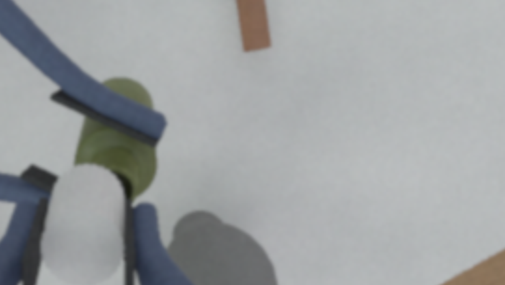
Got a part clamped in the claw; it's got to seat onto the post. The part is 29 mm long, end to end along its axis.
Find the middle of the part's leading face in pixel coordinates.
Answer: (88, 197)
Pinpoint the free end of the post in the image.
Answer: (113, 190)
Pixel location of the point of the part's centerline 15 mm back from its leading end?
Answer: (85, 221)
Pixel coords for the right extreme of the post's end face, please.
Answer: (137, 193)
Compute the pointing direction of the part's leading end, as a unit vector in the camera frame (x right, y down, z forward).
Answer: [0.03, -0.28, 0.96]
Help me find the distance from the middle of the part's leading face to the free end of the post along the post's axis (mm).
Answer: 4.3
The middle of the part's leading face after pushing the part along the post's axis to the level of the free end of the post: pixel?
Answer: (89, 190)
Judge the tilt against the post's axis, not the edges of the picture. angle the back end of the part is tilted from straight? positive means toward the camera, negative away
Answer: +2.3°
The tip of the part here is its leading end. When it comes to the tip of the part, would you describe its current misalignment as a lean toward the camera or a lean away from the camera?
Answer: Away
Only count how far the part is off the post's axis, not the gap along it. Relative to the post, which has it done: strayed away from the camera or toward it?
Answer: away
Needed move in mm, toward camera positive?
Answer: 1.0 mm
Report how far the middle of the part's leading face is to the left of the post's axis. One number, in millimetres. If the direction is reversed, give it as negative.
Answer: 6.3
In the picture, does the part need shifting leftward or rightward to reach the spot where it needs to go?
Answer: It needs shifting rightward.
